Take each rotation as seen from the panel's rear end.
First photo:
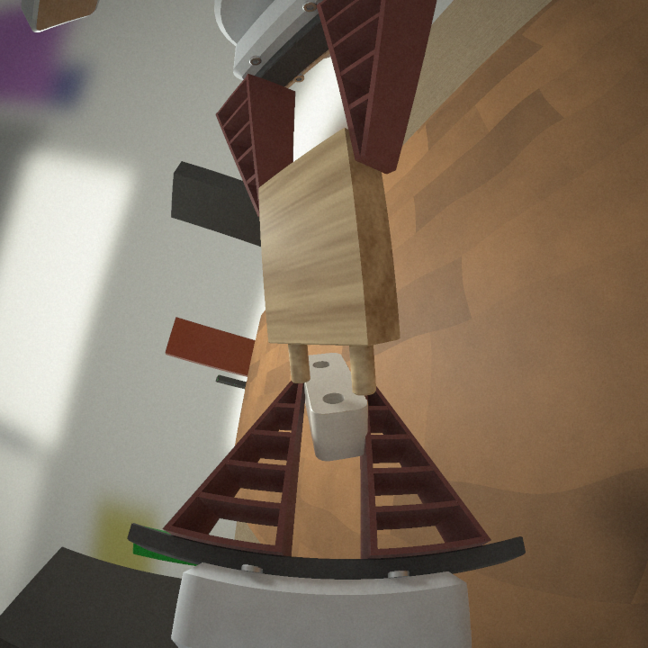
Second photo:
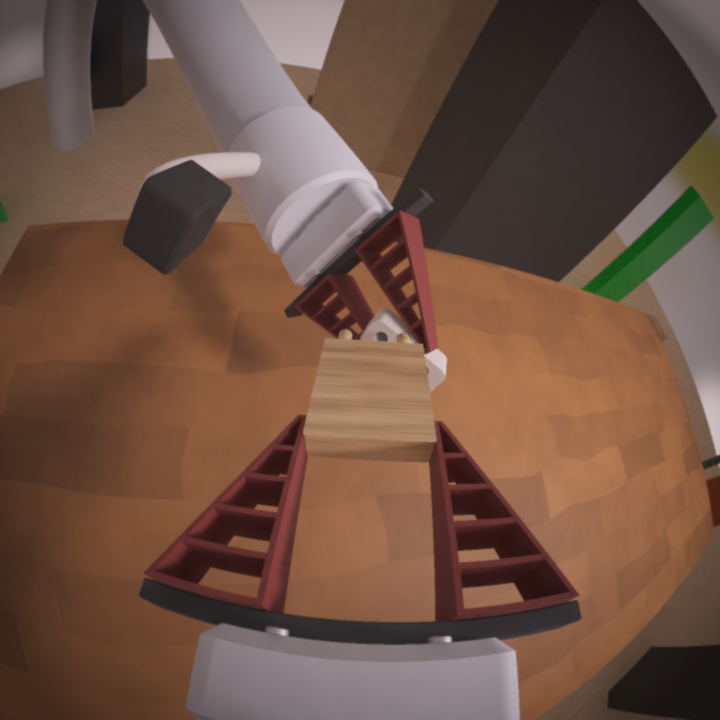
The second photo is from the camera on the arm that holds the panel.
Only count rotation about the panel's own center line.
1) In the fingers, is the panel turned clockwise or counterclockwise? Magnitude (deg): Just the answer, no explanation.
1 deg clockwise

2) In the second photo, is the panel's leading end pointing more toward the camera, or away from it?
Away
